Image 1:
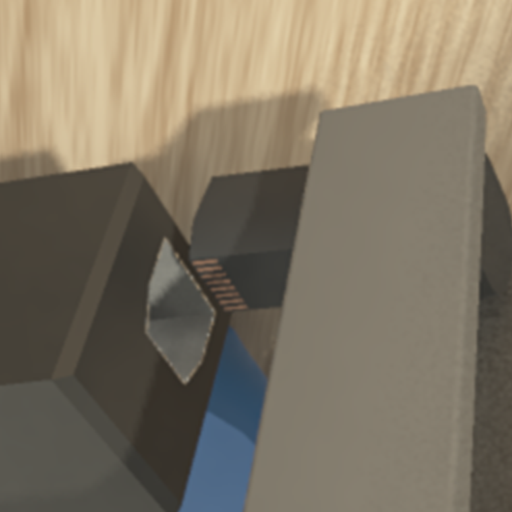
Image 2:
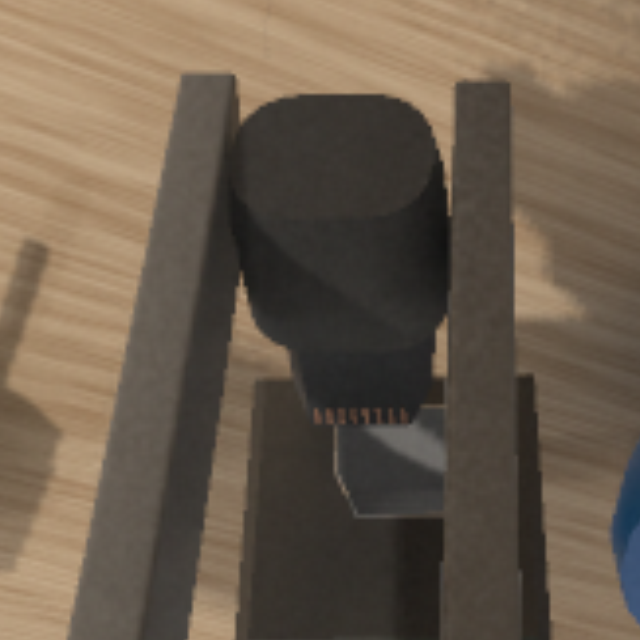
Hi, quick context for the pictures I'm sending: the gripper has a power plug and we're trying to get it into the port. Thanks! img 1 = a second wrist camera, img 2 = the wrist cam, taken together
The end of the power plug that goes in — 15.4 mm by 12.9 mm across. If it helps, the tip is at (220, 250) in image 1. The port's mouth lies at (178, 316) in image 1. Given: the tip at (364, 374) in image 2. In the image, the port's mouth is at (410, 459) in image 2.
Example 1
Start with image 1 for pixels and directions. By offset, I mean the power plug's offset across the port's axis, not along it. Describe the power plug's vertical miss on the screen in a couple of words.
Too far up
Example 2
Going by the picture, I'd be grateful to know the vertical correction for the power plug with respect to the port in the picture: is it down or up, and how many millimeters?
Down, 8 mm
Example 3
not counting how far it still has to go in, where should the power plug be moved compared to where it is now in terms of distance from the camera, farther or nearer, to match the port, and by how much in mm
nearer, 1 mm
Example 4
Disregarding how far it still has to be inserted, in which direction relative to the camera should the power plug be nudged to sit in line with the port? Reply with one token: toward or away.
toward
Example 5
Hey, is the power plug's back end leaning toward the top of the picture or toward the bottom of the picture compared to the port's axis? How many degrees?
2° down
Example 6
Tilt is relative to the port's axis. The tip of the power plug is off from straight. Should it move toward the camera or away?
toward
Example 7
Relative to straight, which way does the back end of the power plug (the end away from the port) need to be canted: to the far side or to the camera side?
Far side
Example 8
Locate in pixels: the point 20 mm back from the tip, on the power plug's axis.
(354, 236)
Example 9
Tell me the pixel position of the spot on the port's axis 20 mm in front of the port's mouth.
(315, 299)
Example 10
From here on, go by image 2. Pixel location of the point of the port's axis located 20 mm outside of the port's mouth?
(406, 350)
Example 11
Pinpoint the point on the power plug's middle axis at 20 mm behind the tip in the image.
(349, 271)
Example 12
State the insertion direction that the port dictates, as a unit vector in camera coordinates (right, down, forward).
[0.01, 0.71, 0.70]
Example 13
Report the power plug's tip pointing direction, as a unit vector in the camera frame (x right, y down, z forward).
[0.05, 0.65, 0.75]
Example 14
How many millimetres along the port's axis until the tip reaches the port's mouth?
7 mm
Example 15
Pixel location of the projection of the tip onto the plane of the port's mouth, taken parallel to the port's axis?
(366, 410)
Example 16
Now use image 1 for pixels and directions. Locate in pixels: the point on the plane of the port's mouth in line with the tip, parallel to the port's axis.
(174, 256)
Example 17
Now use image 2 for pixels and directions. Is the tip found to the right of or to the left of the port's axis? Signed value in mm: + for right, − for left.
-5
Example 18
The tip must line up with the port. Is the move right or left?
Right
